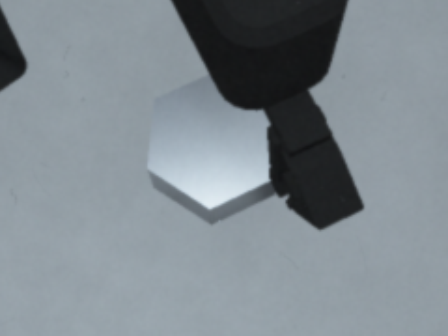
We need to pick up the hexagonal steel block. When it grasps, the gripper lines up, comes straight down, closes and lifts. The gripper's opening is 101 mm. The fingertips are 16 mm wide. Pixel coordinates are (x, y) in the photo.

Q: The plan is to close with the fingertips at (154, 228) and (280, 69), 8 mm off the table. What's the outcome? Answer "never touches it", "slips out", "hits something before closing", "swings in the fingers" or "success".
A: success
